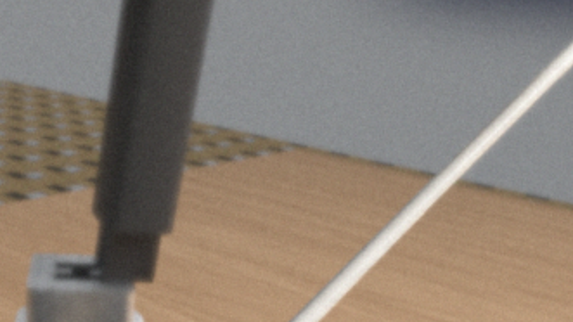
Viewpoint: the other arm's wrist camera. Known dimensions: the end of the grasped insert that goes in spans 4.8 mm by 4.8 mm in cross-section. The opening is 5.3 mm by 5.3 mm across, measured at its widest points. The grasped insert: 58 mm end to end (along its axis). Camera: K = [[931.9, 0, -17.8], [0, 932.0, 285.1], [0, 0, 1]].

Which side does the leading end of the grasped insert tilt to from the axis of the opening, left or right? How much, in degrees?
5° left
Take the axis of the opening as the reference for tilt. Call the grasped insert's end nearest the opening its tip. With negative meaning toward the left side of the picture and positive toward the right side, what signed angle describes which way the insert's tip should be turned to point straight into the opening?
+5°
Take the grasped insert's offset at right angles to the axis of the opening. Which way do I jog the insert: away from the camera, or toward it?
away
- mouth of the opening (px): (81, 271)
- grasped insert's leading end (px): (122, 273)
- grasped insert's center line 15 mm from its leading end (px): (147, 122)
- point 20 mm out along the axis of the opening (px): (89, 70)
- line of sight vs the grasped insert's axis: 70°
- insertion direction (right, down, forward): [0.00, 0.93, 0.36]
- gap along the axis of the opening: 1 mm
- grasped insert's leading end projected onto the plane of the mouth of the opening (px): (122, 279)
